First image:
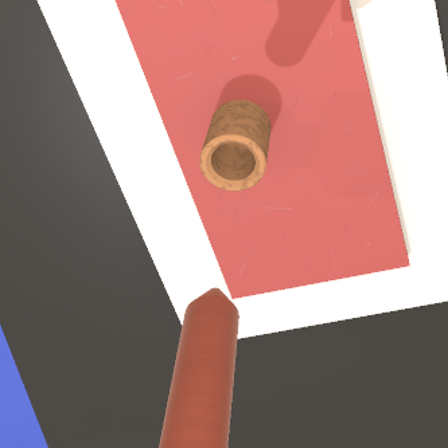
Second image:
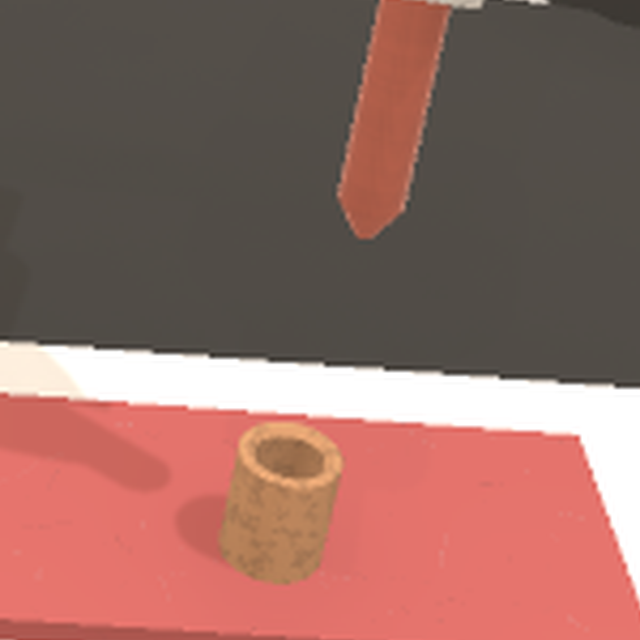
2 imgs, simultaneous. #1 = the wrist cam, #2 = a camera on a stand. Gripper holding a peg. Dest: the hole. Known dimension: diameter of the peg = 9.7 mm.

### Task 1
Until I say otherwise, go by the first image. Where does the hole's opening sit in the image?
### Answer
(232, 164)

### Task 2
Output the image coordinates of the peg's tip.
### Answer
(215, 292)

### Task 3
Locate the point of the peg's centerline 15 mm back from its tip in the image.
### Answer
(206, 357)

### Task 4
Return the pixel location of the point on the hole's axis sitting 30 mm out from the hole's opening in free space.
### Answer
(215, 244)

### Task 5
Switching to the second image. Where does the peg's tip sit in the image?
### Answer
(363, 235)

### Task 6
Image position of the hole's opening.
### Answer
(291, 452)

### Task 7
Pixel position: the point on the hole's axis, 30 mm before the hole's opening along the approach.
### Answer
(327, 290)

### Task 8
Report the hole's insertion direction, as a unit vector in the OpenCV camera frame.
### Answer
[-0.13, 0.85, 0.50]

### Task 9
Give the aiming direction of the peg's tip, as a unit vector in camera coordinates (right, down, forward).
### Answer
[-0.14, 0.87, 0.47]

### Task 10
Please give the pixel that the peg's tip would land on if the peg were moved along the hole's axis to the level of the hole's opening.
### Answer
(313, 452)

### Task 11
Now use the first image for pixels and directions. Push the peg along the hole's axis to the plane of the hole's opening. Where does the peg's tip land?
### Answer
(238, 176)

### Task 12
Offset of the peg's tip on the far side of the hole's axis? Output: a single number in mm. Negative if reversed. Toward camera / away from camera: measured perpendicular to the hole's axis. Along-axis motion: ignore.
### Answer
3.0

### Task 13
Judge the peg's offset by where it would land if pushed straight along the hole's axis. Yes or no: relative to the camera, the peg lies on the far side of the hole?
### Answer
Yes

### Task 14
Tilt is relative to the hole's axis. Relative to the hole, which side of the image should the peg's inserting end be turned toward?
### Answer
Right

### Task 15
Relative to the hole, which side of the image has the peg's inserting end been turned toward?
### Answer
Left
